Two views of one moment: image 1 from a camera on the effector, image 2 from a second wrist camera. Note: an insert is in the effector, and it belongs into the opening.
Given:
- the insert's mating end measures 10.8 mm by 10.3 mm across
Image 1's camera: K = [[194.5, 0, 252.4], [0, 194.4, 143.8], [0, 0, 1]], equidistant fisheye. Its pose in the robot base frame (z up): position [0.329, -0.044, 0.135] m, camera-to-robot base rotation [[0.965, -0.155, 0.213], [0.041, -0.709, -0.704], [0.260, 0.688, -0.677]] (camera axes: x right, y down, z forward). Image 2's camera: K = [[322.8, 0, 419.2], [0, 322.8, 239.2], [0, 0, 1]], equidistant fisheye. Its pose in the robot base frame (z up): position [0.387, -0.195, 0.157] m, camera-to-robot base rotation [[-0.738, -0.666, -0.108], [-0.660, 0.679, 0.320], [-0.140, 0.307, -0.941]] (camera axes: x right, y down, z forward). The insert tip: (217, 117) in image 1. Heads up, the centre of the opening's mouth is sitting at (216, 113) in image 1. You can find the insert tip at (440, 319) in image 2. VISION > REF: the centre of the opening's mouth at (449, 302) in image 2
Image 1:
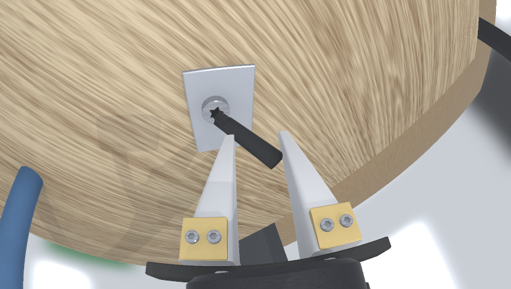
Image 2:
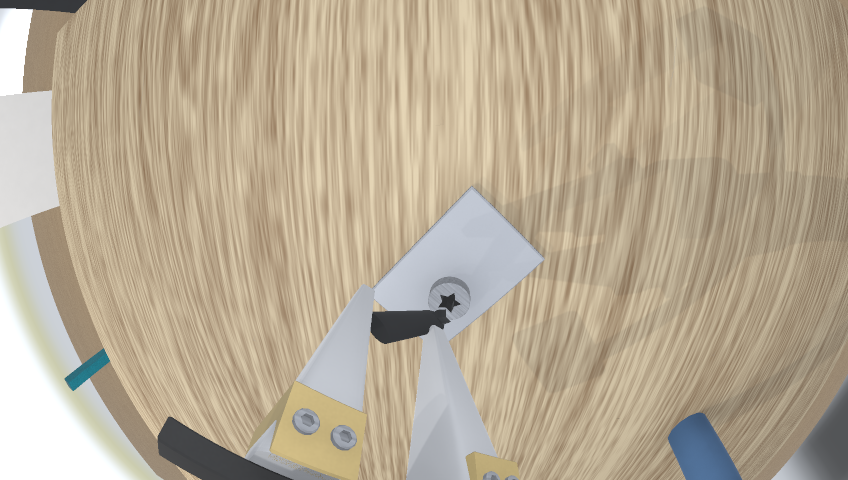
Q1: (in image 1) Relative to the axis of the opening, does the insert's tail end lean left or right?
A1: Right
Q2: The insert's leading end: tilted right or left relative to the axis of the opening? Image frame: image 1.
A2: Left
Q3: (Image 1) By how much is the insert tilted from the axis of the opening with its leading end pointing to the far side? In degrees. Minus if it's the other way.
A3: -9.0
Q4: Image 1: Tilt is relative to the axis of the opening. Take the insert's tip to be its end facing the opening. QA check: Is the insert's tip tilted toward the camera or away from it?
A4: The tip is tilted 9.0° toward the camera.
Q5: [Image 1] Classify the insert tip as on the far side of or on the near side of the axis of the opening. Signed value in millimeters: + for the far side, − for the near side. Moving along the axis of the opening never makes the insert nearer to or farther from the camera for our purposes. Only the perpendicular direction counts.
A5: -4.4
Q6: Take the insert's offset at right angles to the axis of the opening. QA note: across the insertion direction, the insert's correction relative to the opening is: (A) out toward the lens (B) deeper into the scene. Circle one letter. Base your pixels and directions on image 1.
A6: B
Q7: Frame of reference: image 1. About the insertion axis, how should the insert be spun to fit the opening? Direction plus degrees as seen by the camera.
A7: CW 4.5°
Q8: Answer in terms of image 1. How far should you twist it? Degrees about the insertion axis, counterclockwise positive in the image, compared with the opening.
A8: -4.5
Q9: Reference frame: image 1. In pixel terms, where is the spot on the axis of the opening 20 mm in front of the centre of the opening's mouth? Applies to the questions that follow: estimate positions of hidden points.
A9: (219, 129)
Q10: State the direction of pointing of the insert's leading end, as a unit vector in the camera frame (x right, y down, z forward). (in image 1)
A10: [-0.74, -0.55, 0.39]
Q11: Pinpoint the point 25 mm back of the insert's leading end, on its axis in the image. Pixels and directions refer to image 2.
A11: (416, 322)
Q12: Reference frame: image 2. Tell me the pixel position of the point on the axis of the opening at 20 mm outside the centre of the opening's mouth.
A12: (446, 323)
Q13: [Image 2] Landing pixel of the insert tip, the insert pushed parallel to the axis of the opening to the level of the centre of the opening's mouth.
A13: (442, 307)
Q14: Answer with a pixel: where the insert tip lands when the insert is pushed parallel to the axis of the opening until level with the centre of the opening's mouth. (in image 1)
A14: (216, 108)
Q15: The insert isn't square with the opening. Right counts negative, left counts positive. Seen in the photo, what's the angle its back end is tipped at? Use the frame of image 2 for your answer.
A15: 22.7°
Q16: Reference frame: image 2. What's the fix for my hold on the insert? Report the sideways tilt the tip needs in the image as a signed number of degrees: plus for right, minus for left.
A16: -22.7°
